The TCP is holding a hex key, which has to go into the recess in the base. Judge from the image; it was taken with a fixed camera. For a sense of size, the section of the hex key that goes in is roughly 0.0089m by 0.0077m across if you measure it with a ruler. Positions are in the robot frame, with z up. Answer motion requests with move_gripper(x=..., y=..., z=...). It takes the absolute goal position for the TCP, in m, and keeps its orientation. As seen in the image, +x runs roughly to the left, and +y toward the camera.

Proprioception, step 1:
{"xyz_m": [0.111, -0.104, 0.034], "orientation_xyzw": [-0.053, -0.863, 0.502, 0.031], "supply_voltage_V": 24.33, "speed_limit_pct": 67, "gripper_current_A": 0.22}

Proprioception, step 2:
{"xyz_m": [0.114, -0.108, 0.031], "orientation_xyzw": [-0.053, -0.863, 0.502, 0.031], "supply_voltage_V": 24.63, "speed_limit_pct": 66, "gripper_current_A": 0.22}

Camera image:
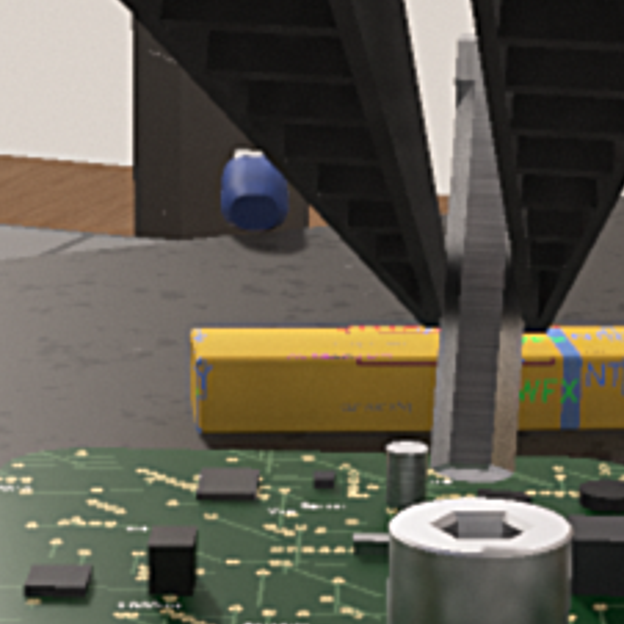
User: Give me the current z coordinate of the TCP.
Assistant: 0.031 m
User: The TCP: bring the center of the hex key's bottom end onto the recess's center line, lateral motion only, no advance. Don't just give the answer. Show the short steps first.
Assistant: Now at [0.114, -0.108, 0.031]
Move by [-0.001, -0.001, 0.000]
x: 0.114 - 0.001 = 0.113
y: -0.108 - 0.001 = -0.109
z: 0.031 + 0.000 = 0.031
Final answer: move_gripper(x=0.113, y=-0.109, z=0.031)
